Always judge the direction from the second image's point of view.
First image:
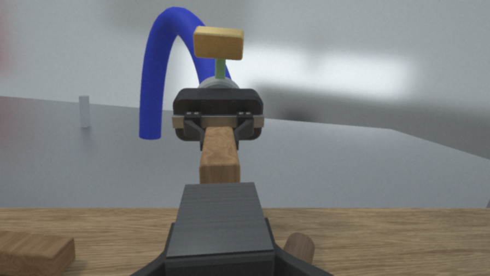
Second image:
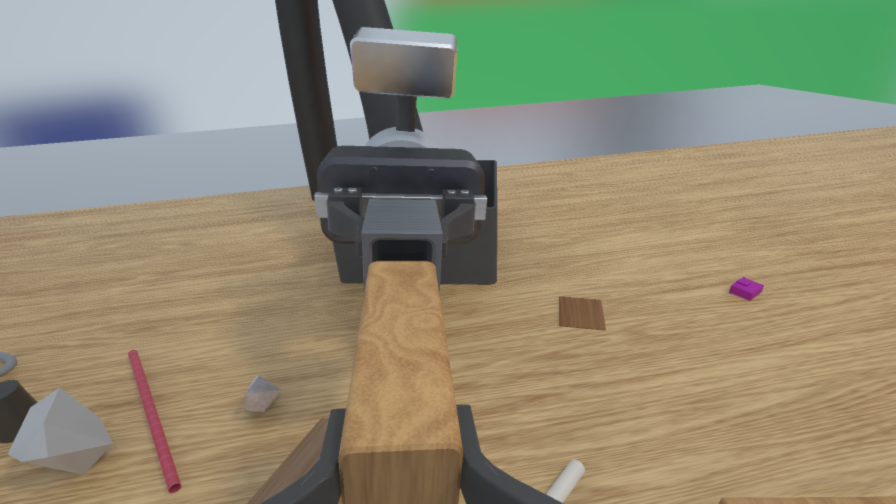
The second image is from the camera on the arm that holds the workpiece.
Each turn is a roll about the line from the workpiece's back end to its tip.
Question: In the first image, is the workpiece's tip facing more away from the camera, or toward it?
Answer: Toward
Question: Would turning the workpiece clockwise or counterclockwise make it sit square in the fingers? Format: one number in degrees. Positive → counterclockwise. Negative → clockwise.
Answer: 0
